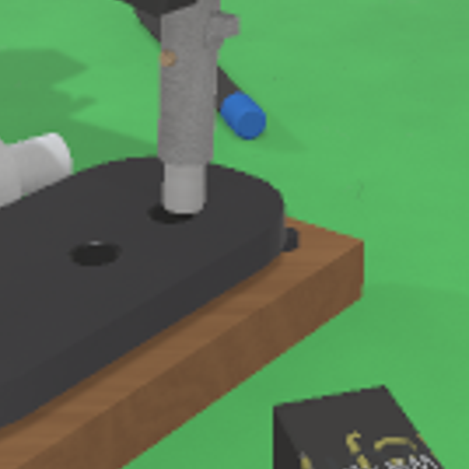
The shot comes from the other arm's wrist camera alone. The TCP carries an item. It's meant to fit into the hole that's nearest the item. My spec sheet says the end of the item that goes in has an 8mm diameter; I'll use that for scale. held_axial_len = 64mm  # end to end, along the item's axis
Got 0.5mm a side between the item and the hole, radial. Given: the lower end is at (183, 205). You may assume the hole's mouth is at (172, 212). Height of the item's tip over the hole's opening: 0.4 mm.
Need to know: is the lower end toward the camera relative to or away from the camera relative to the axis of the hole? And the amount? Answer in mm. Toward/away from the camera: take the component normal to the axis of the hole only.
Away, 2 mm
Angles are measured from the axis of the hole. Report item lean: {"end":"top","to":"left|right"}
{"end":"top","to":"right"}
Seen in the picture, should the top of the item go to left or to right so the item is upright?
left
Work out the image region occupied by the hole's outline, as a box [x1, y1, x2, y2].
[149, 202, 195, 222]
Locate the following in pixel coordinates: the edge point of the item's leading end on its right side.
(203, 205)
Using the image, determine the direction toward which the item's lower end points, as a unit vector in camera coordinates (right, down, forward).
[-0.05, 0.90, 0.43]
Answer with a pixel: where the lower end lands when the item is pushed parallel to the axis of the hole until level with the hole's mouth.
(183, 207)
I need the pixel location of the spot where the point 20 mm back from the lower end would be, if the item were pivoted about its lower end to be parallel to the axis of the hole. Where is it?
(178, 109)
